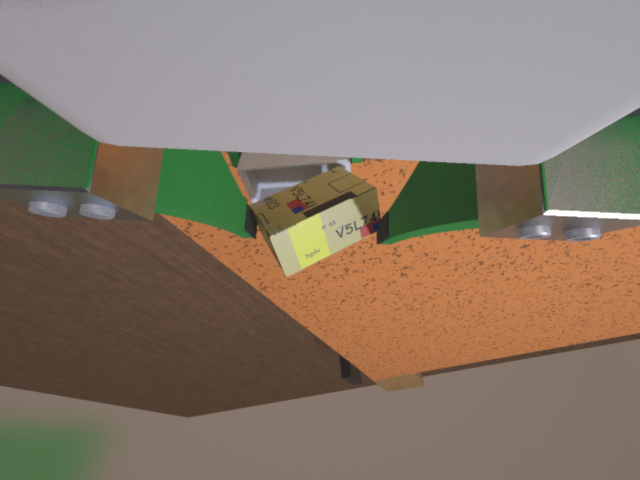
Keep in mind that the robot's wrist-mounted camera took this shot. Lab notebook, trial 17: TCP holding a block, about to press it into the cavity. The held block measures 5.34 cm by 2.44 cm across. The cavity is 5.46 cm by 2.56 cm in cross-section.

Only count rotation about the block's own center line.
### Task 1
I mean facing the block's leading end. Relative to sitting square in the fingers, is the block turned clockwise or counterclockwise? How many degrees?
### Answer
Clockwise, 17°

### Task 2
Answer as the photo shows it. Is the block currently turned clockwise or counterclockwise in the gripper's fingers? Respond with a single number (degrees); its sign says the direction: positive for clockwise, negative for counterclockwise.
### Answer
-17

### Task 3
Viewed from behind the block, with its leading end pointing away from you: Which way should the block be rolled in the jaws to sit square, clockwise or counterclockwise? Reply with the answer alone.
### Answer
Clockwise

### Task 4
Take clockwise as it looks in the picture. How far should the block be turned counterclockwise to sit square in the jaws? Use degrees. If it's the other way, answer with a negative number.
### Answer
-17
